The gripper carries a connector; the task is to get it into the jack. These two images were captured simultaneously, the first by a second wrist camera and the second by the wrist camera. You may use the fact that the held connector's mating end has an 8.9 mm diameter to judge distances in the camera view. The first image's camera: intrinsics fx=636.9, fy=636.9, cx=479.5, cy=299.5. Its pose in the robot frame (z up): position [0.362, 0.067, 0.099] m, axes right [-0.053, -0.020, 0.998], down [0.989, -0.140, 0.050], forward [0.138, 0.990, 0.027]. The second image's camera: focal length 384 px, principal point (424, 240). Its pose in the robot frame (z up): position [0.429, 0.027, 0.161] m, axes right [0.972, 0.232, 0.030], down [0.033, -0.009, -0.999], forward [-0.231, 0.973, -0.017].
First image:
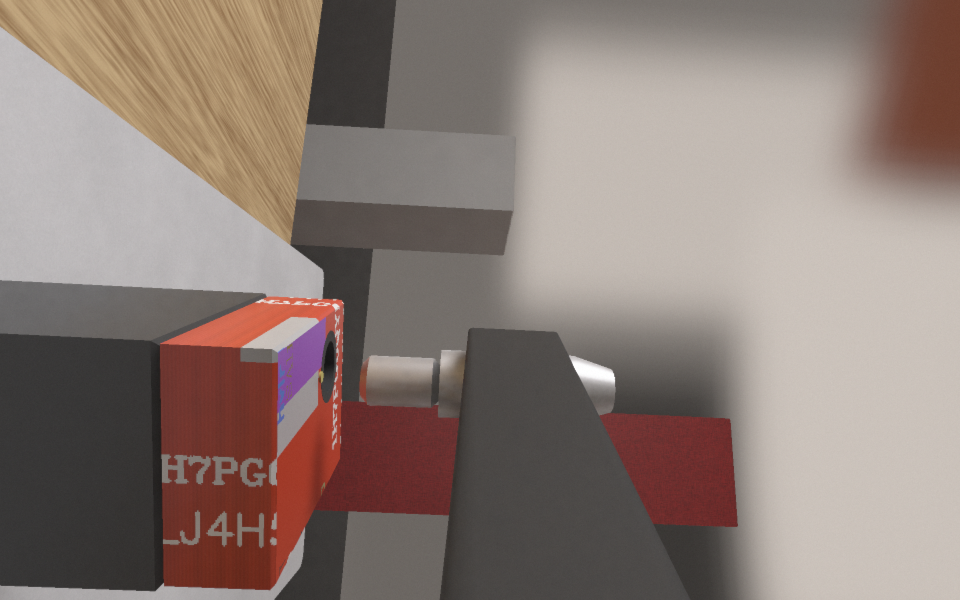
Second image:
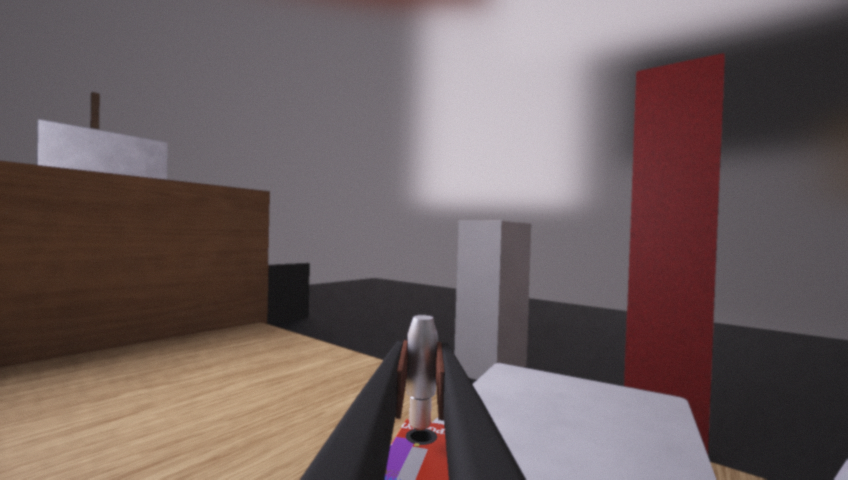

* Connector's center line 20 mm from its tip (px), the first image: (473, 384)
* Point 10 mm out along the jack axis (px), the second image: (422, 413)
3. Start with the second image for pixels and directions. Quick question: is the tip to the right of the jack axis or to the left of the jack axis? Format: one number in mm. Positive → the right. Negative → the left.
-0.7
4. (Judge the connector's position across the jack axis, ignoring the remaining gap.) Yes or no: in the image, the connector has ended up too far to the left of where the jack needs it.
Yes
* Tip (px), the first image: (362, 379)
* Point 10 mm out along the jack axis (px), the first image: (382, 369)
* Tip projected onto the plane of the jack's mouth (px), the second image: (419, 443)
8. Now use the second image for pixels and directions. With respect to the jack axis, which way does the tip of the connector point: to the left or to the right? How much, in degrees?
0°
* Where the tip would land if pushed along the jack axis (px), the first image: (321, 377)
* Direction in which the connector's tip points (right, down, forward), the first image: [-1.00, -0.05, -0.03]
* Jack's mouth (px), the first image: (329, 366)
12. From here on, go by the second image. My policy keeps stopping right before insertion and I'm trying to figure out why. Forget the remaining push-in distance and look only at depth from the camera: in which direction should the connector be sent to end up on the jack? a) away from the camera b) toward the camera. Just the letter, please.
a
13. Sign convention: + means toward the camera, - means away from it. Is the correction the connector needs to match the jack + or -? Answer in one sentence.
The correction is -.
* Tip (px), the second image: (419, 426)
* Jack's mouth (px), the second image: (421, 436)
